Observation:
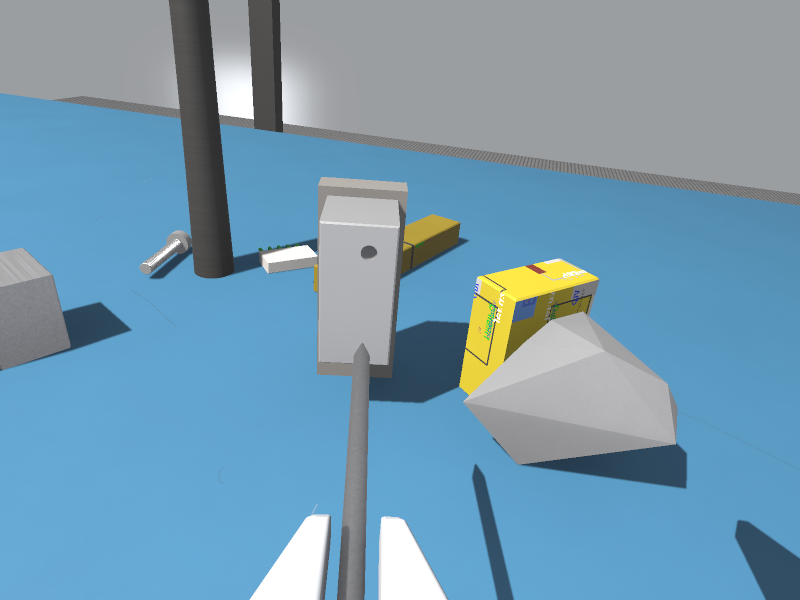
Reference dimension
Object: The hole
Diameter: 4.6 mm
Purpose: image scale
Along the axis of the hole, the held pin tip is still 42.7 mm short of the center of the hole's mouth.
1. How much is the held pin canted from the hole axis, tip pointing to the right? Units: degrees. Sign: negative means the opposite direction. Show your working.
Tip at x=362, y=343
50 mm back along its center line: x=352, y=558
If it were straight, that would be at x=348, y=560
The difference has a component of 3.9 px to the right
At about 7.95 px/mm, that's 3.9 / 7.95 = 0.5 mm
Its back end leans asin(0.5 / 50) = 1° that way, so its tip points to the left
Answer: -1

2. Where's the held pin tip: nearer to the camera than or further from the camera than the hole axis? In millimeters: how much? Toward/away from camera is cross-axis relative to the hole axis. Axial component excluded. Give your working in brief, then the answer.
Tip at x=362, y=343, hole at x=369, y=253
Gap along the axis ≈ 42.7 mm
Pushed straight in, it lands at x=367, y=260
Its miss has a component of 7.5 px further from the camera
Scale that way ≈ 3.28 px/mm
Offset = 7.5 / 3.28 = 2.3 mm
Answer: further, 2.3 mm
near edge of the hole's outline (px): x=369, y=245
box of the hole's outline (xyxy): [360, 245, 377, 260]
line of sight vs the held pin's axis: 33°
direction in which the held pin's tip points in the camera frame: [-0.04, -0.47, 0.88]
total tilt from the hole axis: 1°
